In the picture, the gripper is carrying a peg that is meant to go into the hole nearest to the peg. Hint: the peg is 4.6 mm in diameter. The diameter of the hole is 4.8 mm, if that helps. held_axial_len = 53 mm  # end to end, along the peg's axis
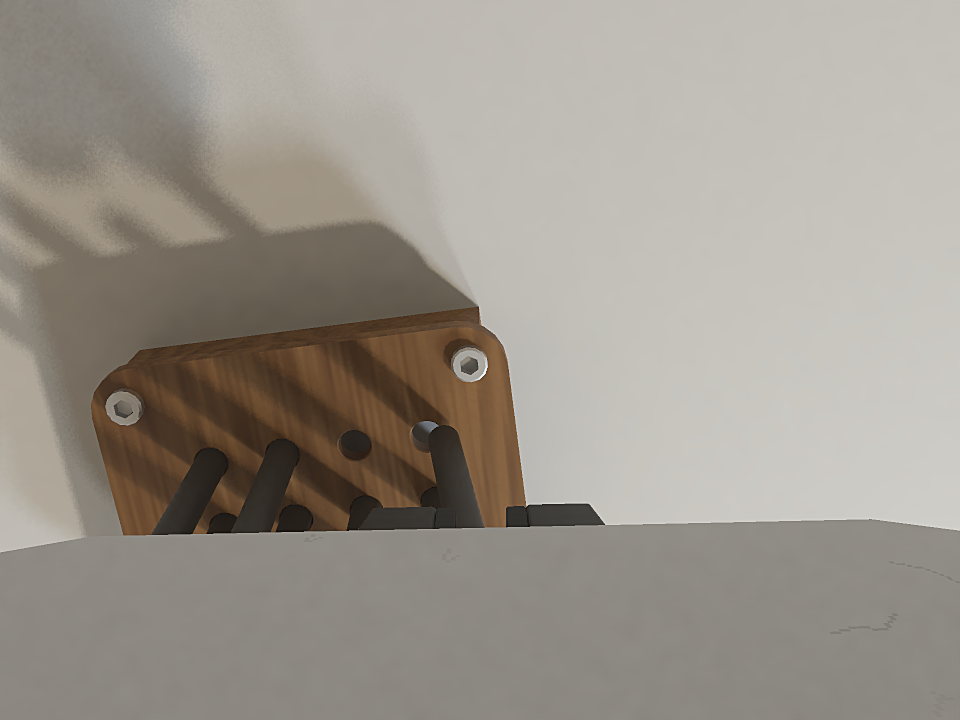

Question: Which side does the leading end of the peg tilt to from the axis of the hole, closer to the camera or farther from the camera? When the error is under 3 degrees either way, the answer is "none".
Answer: none

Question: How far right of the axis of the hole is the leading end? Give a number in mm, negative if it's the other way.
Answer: 2.5

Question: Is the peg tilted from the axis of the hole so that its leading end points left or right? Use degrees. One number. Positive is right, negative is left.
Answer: -6

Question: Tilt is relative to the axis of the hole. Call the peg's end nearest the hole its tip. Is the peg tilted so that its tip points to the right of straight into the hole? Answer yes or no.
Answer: no

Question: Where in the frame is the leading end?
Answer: (443, 439)

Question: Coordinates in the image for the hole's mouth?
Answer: (426, 436)

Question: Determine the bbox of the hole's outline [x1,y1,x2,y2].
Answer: [410, 421, 443, 451]

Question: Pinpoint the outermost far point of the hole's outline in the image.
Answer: (425, 451)

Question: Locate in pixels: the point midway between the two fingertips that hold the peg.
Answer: (482, 579)

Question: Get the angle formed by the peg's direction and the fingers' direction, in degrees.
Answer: 9

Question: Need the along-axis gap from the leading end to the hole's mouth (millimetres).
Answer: 1.8

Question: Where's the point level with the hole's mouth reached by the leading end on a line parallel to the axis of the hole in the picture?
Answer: (444, 434)

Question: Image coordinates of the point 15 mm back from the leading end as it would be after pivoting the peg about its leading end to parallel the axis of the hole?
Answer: (441, 484)
